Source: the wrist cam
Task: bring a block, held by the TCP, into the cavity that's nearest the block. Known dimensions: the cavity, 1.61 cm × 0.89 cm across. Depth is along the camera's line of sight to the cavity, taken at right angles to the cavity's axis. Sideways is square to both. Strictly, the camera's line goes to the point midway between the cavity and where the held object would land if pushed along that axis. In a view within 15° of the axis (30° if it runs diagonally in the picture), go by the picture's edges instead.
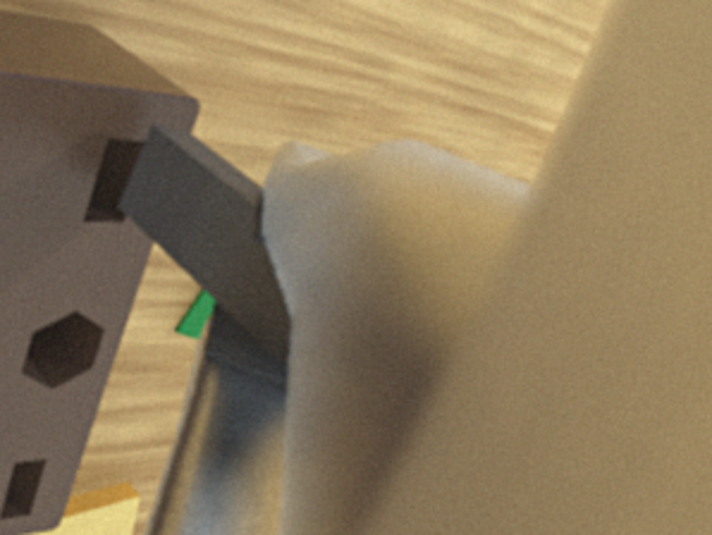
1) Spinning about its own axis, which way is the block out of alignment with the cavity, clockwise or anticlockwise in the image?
It's out clockwise.

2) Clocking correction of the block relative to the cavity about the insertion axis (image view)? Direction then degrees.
CCW 5 deg

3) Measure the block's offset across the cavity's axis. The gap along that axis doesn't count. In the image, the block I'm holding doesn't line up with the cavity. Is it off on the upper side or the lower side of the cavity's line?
upper

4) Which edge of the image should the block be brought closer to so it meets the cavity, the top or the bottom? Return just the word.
bottom
